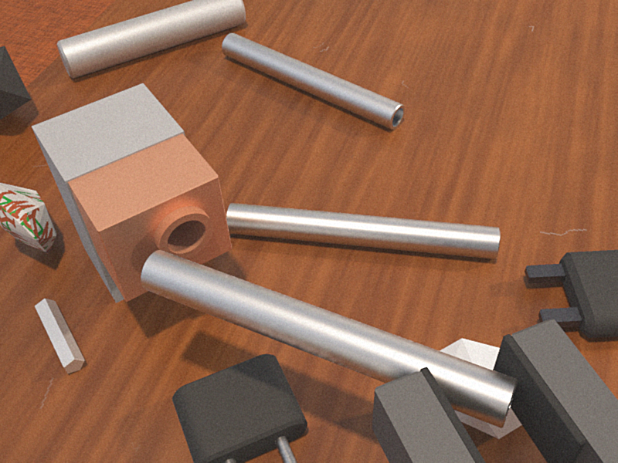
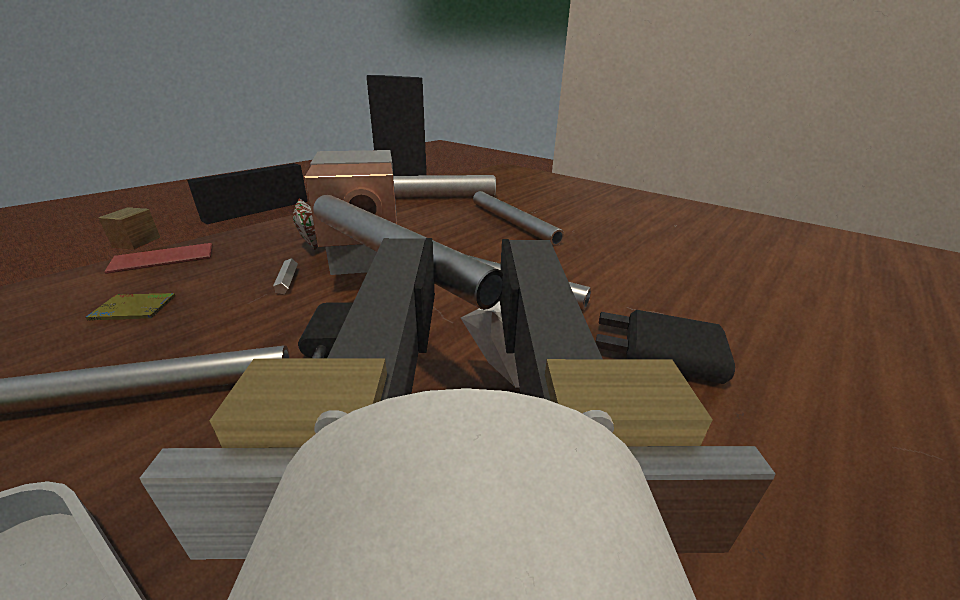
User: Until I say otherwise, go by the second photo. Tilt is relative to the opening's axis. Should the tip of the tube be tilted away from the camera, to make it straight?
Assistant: No
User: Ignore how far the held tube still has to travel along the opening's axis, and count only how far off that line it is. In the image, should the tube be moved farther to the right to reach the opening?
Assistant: Yes
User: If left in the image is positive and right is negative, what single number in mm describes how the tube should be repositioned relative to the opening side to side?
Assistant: -16.8 mm
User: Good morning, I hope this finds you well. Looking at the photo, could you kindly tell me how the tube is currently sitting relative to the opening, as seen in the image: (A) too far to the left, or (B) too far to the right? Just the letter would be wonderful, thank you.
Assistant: A
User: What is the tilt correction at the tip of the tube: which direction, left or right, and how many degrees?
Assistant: Right, 28.3°
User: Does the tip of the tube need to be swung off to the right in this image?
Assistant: Yes.
